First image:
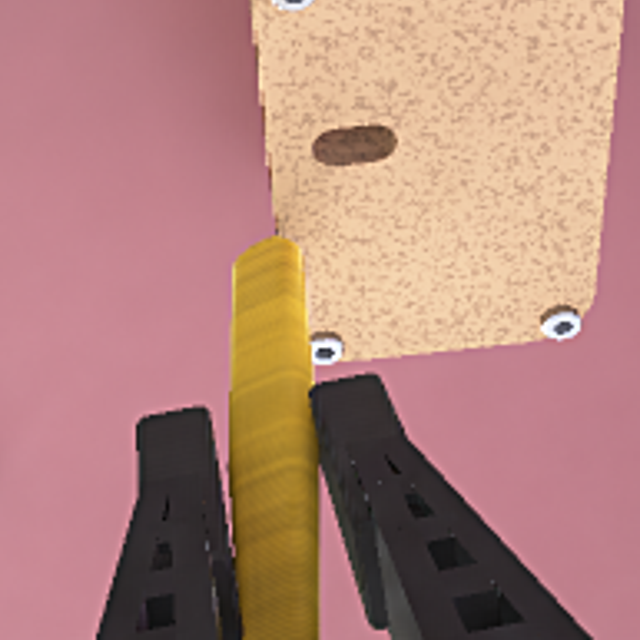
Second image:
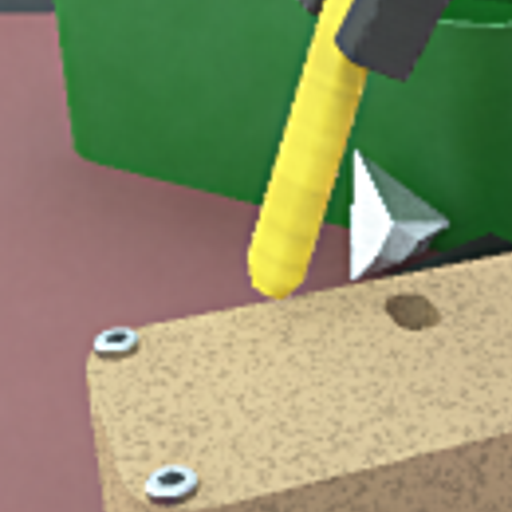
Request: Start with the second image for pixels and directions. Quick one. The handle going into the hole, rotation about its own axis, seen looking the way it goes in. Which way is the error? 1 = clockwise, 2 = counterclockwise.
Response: 2

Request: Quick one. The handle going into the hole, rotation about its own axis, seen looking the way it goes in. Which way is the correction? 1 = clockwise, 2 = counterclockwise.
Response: 1

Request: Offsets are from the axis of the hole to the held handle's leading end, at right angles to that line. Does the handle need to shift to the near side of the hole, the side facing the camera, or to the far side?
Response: near

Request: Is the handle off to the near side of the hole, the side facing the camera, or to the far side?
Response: far

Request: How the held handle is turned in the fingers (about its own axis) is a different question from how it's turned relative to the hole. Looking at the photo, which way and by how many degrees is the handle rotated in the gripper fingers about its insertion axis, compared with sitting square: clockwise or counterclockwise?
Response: counterclockwise, 18.6°

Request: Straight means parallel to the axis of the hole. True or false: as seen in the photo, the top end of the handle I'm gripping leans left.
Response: False

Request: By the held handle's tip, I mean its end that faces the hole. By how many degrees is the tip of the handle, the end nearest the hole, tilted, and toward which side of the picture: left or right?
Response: 19.5° to the left

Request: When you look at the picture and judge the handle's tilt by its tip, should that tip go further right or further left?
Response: The tip should go further right.

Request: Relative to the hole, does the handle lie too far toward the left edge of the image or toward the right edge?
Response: It lies too far toward the left edge.

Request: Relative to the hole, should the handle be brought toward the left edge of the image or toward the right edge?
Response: It should be brought toward the right edge.

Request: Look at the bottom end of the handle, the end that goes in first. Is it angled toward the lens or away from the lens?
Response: toward

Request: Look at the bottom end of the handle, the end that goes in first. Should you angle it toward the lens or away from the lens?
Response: away
